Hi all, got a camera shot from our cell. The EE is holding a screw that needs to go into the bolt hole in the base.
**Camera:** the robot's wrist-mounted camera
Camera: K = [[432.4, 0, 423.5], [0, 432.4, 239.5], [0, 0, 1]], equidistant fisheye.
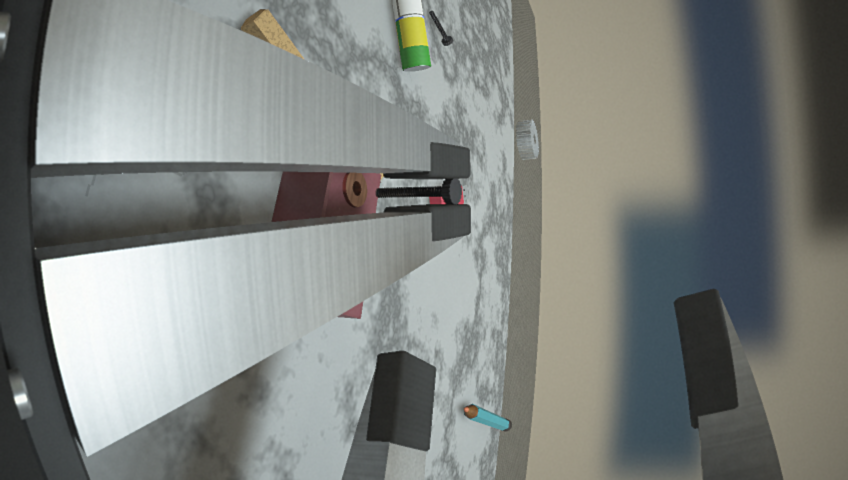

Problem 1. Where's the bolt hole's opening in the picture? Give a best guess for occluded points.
(357, 188)
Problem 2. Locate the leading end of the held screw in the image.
(378, 192)
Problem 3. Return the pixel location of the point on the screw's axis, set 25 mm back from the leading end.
(453, 191)
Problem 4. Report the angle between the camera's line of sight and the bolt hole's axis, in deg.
55.3°
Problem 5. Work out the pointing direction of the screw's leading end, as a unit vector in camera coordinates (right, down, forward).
[-0.85, -0.04, 0.52]
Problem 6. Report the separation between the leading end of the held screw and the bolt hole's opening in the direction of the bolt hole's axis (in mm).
7 mm
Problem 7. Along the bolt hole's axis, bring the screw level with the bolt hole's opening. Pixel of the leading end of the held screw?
(358, 194)
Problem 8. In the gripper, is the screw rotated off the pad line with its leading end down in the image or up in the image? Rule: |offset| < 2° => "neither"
neither
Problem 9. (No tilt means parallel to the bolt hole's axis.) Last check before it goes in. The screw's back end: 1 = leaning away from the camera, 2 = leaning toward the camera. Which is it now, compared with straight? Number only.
2
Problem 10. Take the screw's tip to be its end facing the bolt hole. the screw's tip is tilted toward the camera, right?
no
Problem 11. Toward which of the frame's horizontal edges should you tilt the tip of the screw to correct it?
Toward the bottom edge
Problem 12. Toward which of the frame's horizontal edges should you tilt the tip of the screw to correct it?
Toward the bottom edge
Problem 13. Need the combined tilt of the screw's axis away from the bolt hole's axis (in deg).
6.9°
